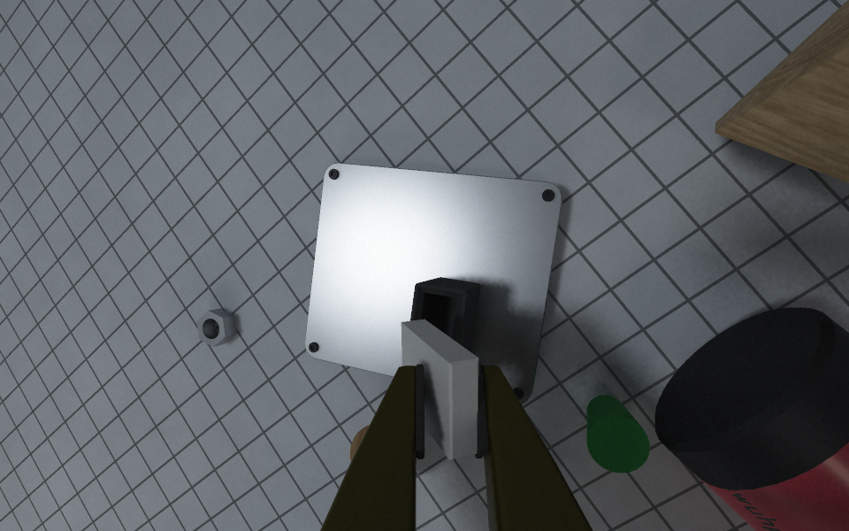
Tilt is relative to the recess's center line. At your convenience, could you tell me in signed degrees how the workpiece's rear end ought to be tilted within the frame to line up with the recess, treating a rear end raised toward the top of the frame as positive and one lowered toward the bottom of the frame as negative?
+6°
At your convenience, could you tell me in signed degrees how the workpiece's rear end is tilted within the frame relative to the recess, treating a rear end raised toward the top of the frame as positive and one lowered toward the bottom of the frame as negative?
-6°
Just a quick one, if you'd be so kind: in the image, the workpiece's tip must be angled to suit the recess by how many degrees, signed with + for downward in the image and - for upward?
+6°
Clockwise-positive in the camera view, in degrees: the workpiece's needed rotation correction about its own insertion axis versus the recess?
9°
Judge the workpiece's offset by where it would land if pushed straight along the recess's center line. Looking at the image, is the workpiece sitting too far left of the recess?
Yes
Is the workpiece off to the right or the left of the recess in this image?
The left
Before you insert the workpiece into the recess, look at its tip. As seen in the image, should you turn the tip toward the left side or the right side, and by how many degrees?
The right side, 37 degrees
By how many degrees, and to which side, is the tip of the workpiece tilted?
37° to the left
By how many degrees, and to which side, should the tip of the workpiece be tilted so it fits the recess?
37° to the right
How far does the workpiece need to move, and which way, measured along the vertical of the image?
4.4 mm toward the top
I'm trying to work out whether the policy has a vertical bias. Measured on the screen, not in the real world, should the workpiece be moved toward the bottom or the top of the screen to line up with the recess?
Top
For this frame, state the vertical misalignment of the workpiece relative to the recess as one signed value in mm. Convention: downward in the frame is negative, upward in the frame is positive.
-4.4 mm
